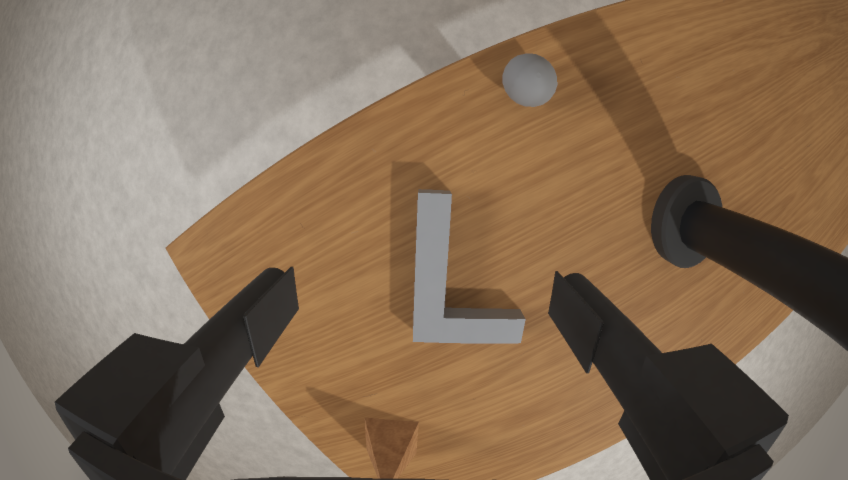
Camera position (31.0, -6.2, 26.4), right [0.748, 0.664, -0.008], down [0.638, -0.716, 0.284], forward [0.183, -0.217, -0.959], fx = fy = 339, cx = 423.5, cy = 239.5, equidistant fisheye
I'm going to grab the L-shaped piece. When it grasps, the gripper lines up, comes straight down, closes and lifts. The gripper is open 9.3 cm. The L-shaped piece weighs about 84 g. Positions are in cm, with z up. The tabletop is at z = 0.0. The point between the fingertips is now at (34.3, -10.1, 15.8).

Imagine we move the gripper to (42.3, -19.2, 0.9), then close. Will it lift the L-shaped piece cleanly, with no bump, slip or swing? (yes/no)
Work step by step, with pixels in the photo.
Open fingertips: (372, 342) and (476, 344)
Their height above the table: 0.9 cm
Way in: a finger hits the L-shaped piece at (479, 342).
Answer: no
